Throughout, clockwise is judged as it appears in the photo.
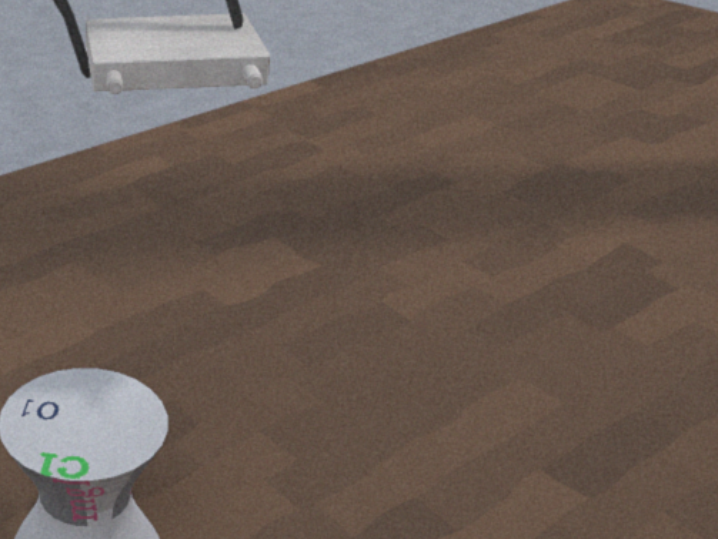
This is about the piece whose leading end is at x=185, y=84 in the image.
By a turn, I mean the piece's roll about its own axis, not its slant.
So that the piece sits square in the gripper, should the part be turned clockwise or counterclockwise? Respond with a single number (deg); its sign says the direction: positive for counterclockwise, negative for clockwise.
17
